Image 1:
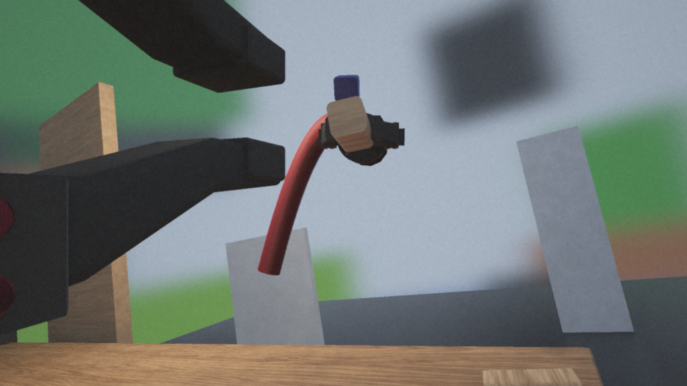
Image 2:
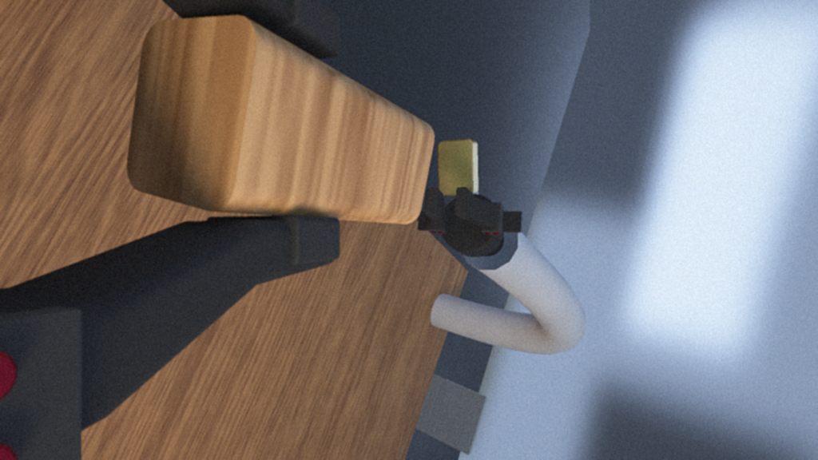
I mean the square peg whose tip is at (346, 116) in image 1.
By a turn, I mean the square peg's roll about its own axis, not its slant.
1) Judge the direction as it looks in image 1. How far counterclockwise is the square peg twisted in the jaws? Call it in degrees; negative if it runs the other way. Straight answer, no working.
12

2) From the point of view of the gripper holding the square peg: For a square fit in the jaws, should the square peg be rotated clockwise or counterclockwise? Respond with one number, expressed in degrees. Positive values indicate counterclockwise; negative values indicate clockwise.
12
